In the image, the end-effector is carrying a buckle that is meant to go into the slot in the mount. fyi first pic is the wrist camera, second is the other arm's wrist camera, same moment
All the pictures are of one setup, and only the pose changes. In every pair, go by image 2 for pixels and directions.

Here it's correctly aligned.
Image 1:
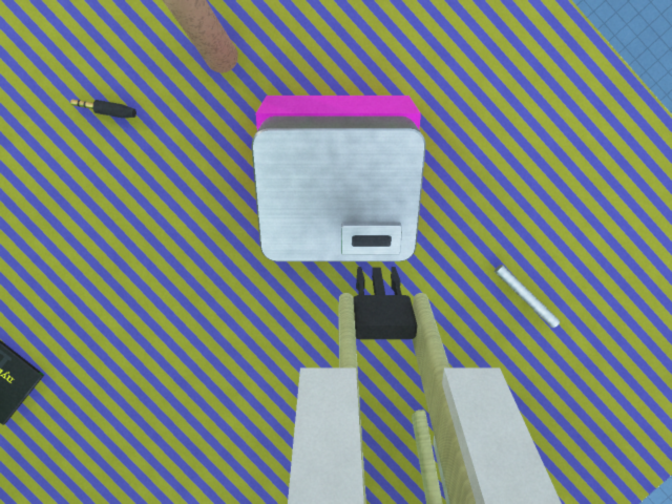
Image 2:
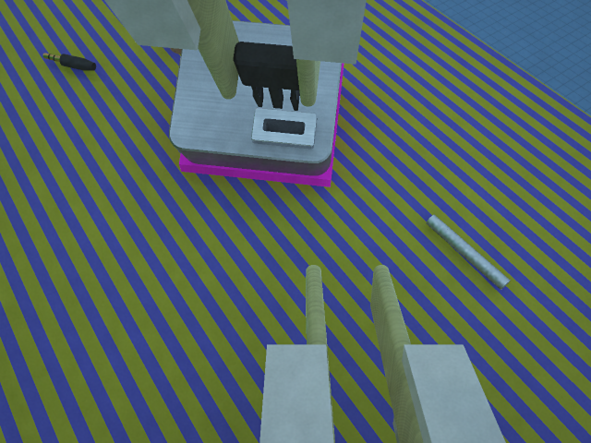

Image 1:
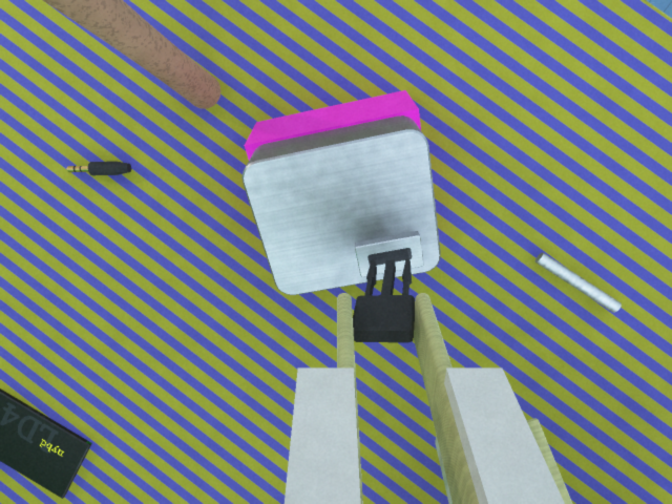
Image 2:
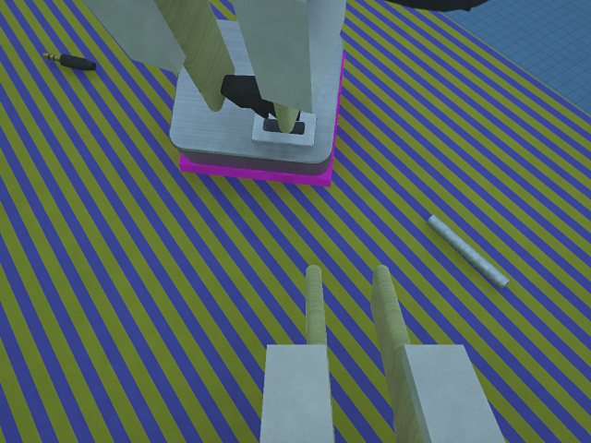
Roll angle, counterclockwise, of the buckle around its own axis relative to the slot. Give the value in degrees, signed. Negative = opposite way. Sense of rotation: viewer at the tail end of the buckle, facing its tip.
-2
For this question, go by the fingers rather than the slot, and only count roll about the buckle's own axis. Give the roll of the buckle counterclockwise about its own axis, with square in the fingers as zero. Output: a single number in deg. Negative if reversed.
11
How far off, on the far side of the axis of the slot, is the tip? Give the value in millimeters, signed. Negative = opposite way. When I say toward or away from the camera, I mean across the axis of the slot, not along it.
2.1

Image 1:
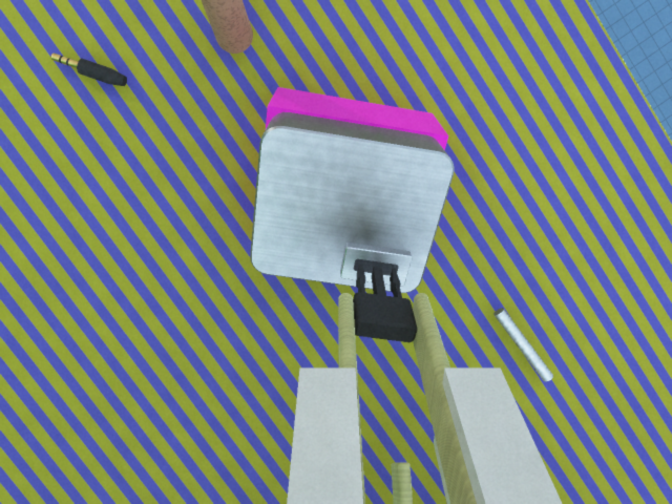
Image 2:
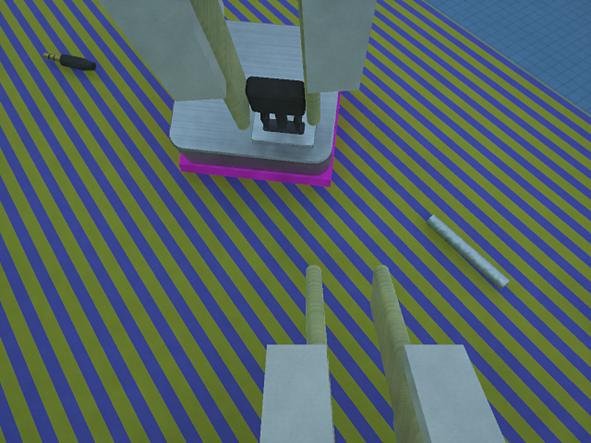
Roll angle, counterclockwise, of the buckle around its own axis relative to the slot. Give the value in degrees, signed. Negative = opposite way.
0
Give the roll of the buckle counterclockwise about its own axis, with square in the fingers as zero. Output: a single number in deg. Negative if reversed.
-9
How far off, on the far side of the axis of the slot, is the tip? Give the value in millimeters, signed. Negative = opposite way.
-0.1

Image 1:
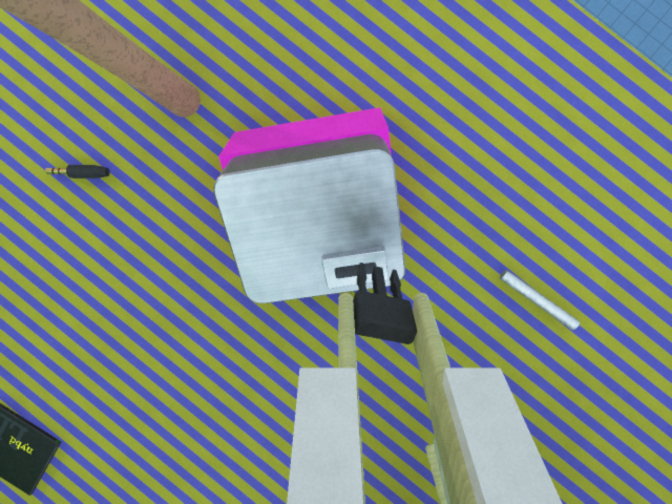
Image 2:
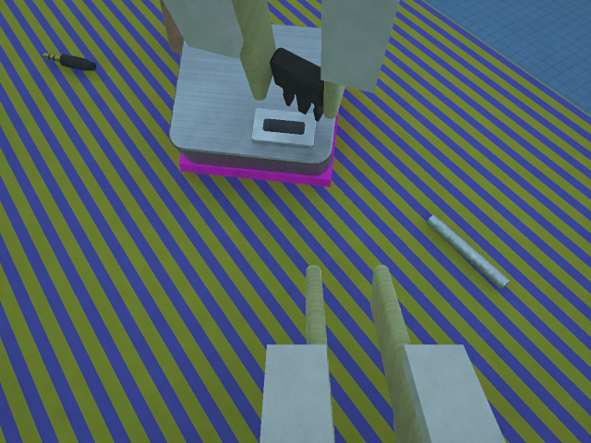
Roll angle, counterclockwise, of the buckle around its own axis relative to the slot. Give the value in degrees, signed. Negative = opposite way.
-23
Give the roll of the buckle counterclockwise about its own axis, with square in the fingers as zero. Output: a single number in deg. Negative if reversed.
-13
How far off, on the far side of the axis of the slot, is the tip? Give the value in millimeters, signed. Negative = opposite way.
2.6

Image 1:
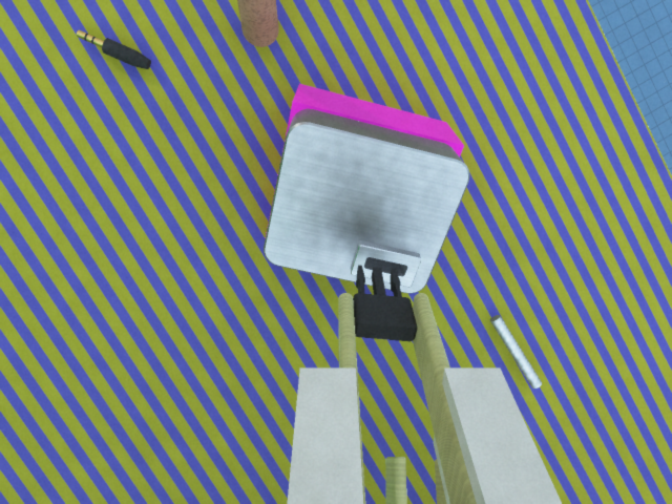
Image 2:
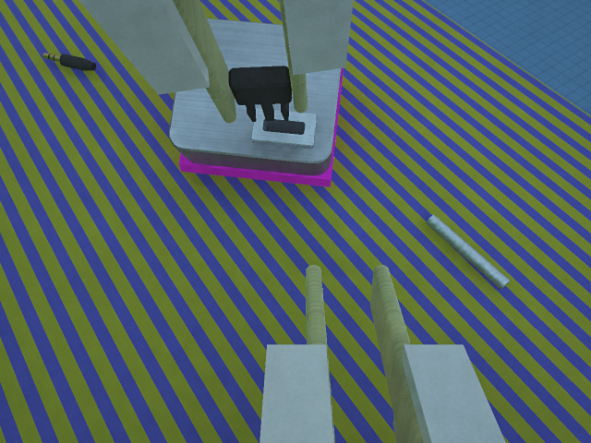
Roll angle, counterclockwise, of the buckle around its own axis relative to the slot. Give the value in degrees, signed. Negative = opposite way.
8
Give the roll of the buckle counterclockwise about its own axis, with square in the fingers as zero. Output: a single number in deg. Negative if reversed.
-6
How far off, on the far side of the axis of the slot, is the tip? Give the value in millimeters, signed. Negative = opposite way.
3.3
